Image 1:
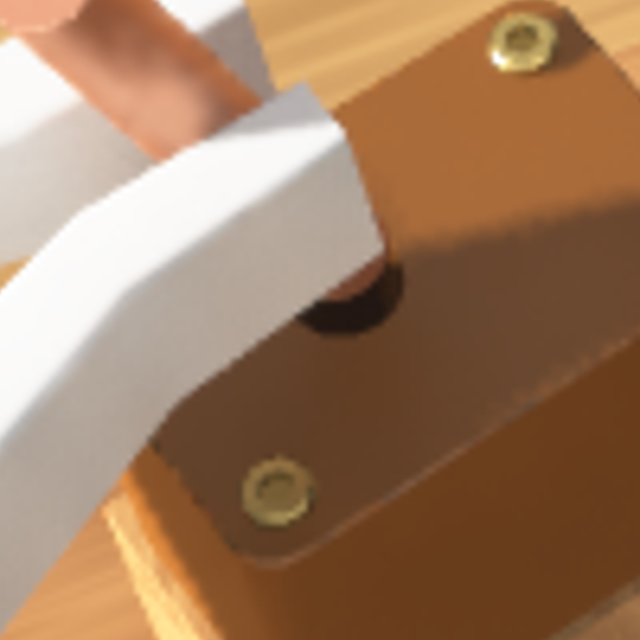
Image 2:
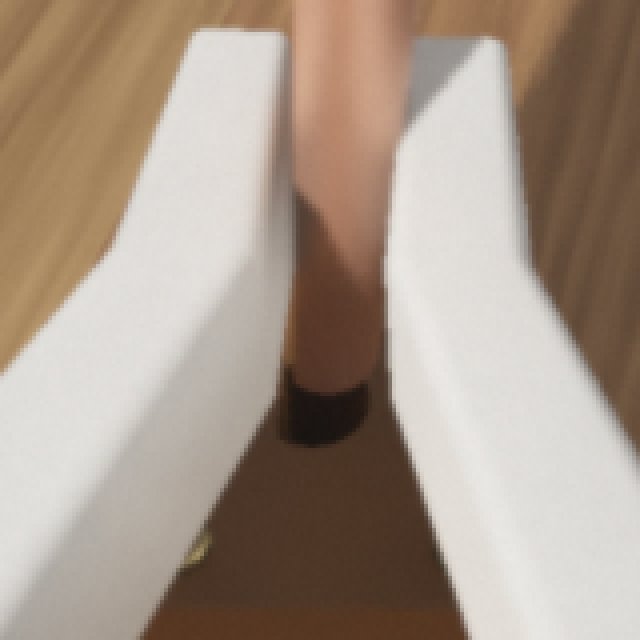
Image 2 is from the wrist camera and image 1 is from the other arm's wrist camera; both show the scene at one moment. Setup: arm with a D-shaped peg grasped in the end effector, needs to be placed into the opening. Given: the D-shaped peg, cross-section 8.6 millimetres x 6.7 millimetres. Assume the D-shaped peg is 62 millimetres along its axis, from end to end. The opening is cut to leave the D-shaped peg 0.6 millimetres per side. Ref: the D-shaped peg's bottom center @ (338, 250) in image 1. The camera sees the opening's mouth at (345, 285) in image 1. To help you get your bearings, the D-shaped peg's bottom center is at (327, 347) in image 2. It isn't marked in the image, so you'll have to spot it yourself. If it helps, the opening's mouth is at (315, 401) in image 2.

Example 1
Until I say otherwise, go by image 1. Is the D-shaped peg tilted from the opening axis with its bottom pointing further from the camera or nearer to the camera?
further
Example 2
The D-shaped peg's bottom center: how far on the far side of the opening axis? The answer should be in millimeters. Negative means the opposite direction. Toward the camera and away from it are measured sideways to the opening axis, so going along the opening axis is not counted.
-1.6
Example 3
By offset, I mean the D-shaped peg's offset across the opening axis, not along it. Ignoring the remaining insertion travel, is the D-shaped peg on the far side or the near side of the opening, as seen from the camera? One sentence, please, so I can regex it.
It is on the near side.
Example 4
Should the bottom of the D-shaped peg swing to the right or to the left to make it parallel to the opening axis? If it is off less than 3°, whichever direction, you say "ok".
left
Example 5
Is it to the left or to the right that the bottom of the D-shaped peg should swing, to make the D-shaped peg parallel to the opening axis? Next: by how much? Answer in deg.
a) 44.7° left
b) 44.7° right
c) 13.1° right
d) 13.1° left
d
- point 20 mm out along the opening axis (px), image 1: (308, 155)
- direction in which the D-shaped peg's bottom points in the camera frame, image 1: [0.15, 0.36, 0.92]
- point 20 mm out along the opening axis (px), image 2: (299, 248)
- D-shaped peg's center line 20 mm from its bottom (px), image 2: (332, 240)
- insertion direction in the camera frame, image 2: [-0.01, 0.69, 0.72]
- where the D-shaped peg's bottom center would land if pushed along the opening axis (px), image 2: (332, 404)
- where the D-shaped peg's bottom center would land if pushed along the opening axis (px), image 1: (353, 300)
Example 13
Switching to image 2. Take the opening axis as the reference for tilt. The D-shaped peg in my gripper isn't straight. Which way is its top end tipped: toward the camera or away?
Toward the camera.
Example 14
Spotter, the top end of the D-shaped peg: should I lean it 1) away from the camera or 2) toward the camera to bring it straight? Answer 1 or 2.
1
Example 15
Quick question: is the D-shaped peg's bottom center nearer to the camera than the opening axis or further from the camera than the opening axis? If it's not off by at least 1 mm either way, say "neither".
neither
